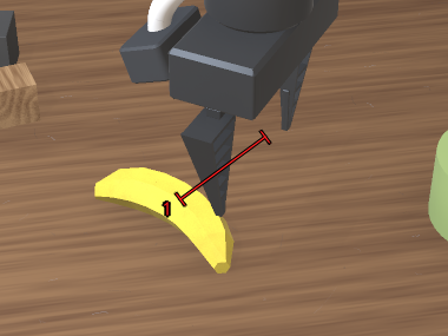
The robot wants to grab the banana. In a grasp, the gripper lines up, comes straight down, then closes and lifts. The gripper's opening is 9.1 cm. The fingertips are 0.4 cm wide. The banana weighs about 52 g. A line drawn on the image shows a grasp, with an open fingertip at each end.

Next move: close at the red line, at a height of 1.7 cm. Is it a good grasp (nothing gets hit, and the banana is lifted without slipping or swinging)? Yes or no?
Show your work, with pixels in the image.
Open fingertips: (180, 199) and (265, 136)
Way in: a finger hits the banana at (177, 187).
Answer: No
